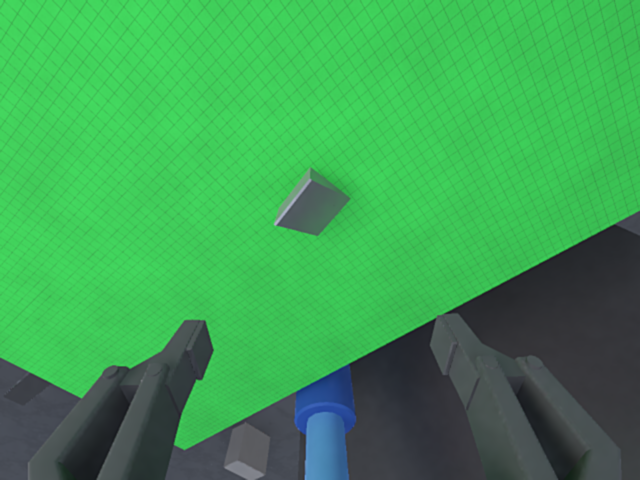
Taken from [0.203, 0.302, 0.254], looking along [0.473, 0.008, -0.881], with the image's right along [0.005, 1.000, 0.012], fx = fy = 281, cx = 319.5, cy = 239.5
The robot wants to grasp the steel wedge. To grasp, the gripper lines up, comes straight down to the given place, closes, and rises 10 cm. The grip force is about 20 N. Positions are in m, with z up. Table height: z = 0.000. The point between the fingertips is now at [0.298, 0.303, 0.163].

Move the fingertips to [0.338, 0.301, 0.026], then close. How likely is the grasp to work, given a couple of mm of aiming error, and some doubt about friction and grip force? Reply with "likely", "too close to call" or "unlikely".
unlikely

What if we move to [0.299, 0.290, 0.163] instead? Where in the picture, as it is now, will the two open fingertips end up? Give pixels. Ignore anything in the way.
[180, 337] and [402, 332]

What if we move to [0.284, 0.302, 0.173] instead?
[192, 328] and [446, 322]

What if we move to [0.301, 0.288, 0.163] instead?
[177, 340] and [397, 335]

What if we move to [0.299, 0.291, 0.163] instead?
[183, 337] and [405, 332]

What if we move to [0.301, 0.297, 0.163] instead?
[196, 339] and [416, 334]

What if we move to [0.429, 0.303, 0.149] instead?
[251, 453] and [391, 449]

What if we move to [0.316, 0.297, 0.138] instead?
[220, 321] and [399, 317]

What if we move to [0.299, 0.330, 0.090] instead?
[286, 252] and [433, 248]
